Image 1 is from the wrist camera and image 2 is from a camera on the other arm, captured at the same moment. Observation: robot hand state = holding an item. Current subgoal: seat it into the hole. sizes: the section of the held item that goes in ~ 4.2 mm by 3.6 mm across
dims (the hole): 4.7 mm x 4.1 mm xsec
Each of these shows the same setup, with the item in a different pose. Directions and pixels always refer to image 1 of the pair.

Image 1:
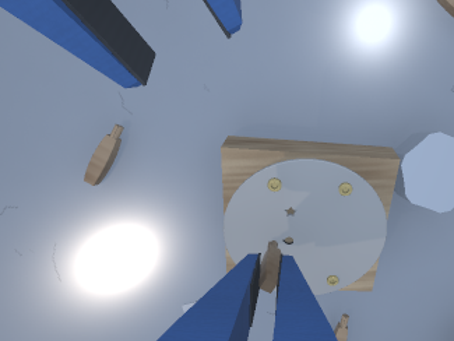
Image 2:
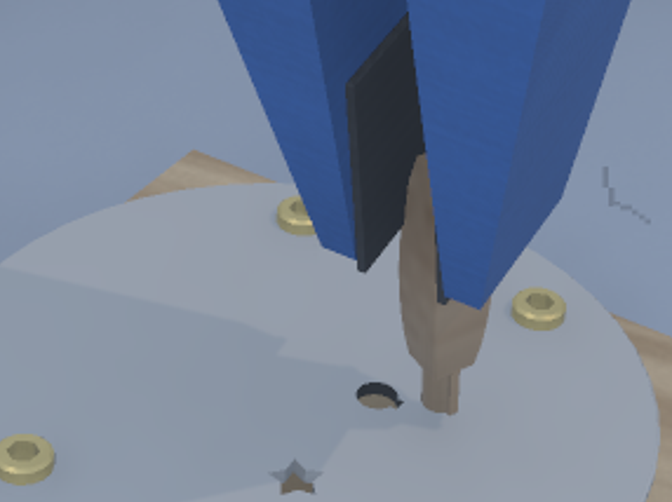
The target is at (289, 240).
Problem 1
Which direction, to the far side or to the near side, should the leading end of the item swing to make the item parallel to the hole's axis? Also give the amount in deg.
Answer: near side, 5°

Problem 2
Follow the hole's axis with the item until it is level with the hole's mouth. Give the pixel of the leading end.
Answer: (274, 241)

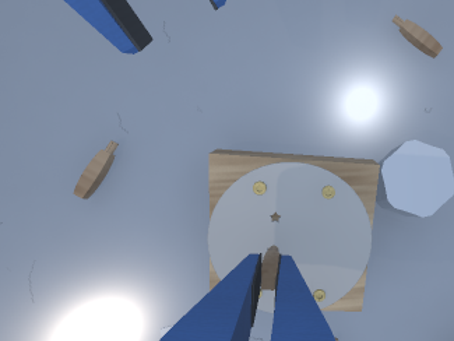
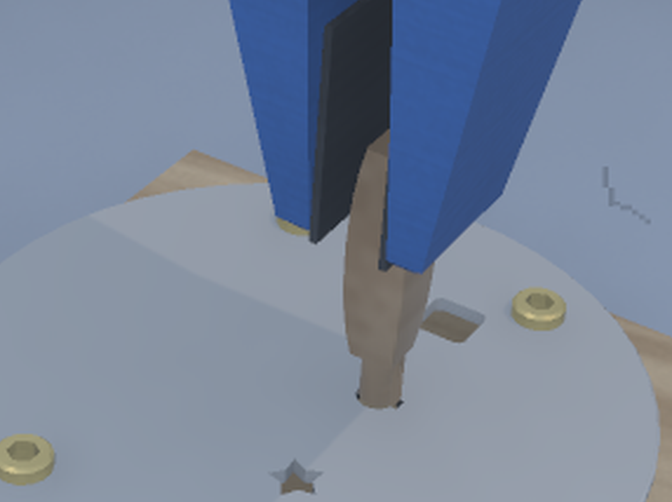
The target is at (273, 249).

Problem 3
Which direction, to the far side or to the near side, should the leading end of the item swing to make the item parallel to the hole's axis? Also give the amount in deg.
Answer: 0°

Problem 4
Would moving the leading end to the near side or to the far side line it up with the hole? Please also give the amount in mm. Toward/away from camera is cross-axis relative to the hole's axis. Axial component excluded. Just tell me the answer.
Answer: 0.0 mm

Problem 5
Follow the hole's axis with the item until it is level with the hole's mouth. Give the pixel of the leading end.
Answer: (273, 249)

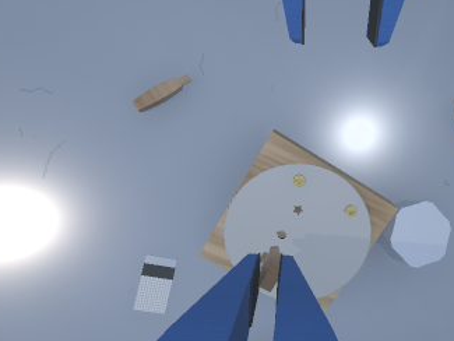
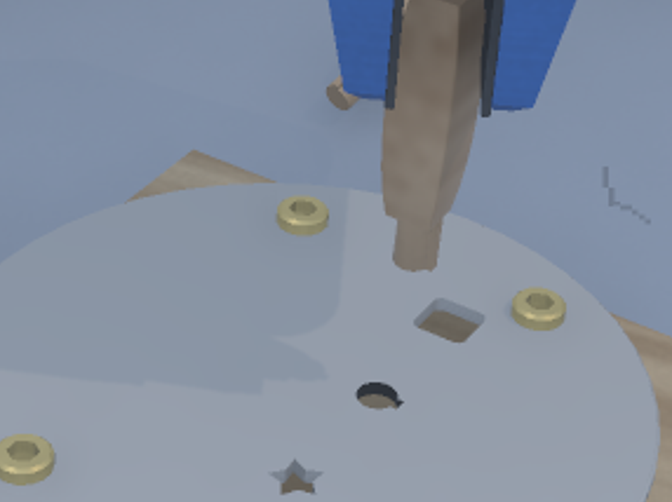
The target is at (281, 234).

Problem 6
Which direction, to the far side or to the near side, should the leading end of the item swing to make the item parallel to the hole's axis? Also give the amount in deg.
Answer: far side, 1°

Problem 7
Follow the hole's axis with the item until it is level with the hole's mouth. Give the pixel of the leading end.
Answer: (277, 234)

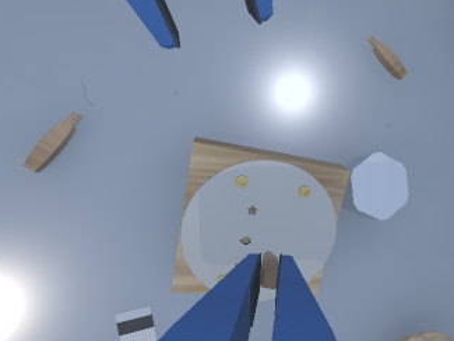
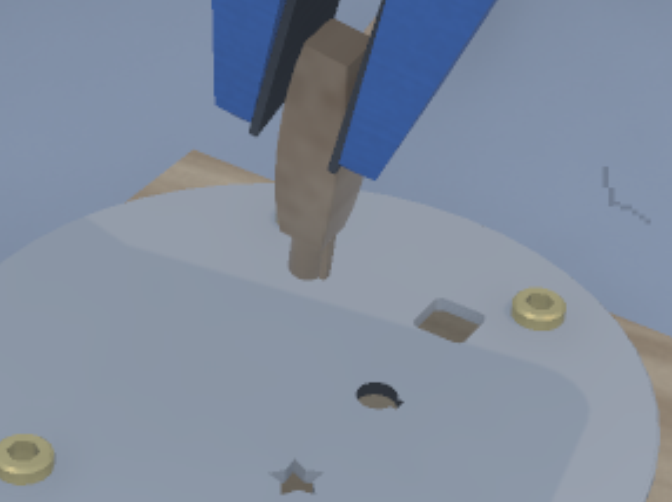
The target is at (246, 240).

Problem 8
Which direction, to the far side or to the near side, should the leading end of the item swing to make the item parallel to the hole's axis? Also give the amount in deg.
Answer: near side, 10°

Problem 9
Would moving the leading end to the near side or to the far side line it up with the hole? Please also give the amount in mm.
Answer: near side, 3.5 mm

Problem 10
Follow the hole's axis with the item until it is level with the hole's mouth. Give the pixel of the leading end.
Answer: (265, 243)
